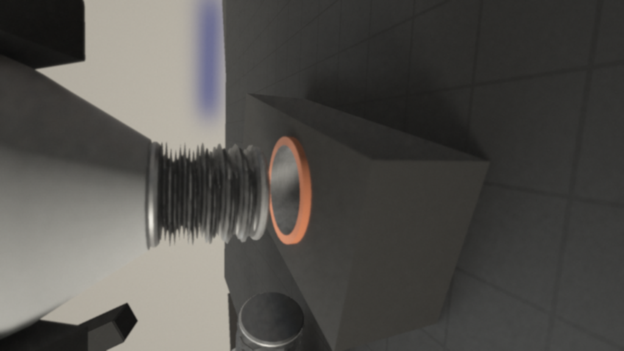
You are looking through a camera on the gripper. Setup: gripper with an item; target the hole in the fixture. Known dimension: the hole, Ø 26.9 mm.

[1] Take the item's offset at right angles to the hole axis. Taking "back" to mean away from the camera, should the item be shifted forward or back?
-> back
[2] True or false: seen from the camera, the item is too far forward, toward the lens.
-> True
